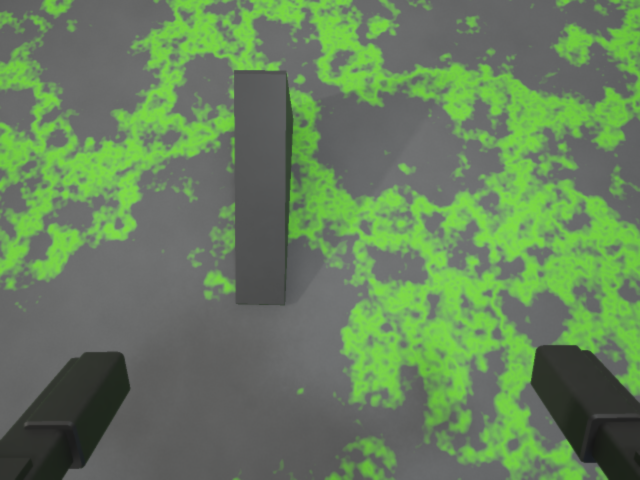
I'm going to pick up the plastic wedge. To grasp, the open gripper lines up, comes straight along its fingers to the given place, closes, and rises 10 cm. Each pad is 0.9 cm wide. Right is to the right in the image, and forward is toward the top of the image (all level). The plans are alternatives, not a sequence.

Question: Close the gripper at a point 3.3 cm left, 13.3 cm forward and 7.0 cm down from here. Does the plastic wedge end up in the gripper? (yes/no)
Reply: yes

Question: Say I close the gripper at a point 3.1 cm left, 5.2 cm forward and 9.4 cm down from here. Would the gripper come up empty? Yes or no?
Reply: No

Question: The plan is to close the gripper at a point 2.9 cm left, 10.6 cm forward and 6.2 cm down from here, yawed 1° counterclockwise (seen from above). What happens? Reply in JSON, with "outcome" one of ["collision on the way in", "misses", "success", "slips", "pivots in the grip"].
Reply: {"outcome": "misses"}
